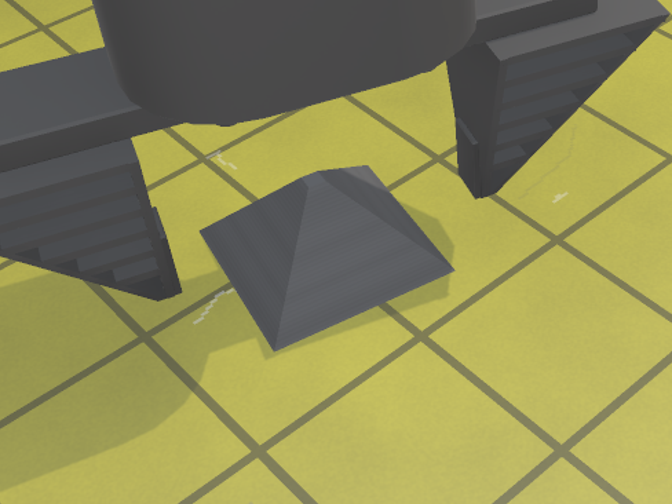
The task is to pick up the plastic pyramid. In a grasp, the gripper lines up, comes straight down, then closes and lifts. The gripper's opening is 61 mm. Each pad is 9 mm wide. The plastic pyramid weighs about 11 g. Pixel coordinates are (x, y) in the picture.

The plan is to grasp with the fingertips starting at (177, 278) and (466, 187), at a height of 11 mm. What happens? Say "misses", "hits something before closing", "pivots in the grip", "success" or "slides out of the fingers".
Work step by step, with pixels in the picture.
Way in: clear.
The fingers overlap it by 9 mm from their tips.
They meet a corner or a slope.
That's too steep for friction to hold.
Answer: slides out of the fingers
